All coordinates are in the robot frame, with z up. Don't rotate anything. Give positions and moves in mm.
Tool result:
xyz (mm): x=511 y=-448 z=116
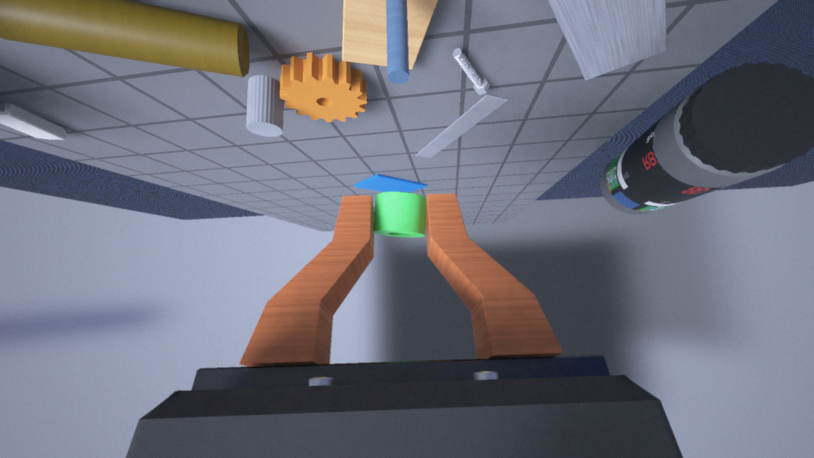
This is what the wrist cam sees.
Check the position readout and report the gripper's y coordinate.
-448
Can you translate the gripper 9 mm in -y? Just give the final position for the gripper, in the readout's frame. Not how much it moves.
x=511 y=-457 z=116
